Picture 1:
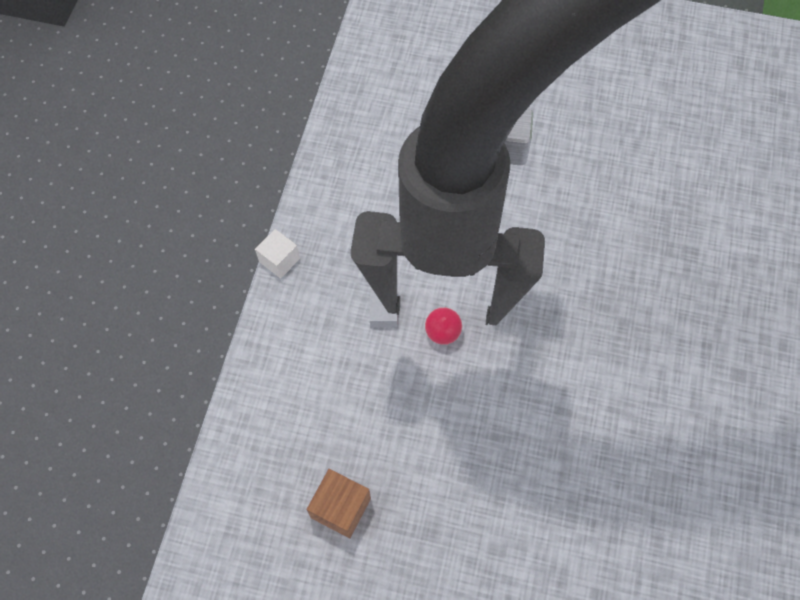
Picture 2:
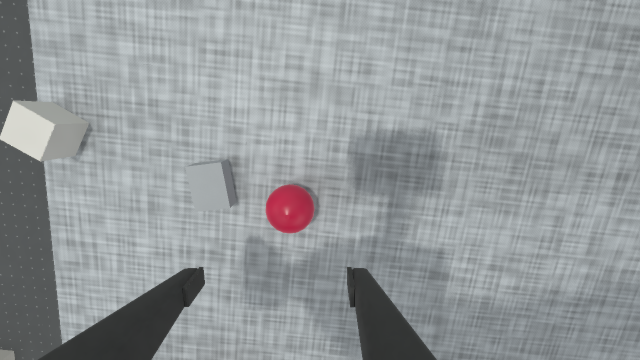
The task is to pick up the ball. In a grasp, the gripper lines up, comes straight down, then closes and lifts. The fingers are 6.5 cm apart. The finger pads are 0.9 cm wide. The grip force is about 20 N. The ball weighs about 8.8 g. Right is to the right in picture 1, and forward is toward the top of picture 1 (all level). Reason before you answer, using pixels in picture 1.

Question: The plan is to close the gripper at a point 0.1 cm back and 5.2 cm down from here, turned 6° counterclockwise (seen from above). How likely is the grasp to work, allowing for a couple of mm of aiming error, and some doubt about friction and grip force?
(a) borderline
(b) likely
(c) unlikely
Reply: Open fingertips: (400, 341) and (481, 343)
Their height above the table: 1.7 cm
Way in: clear.
The fingers overlap it by 0.9 cm from their tips.
They meet a corner or a slope.
That's too steep for friction to hold.
Answer: c
